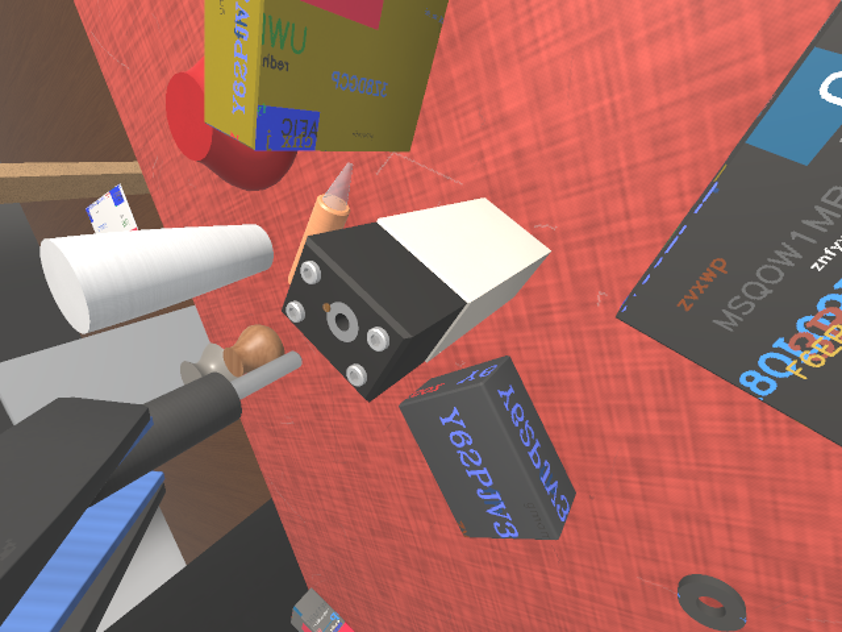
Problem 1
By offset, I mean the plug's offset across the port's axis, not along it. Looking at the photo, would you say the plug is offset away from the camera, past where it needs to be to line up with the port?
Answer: Yes
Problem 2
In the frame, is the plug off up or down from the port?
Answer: down
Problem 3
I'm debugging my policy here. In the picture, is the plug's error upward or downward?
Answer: Downward
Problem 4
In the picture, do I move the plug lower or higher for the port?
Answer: Move it higher in the picture.
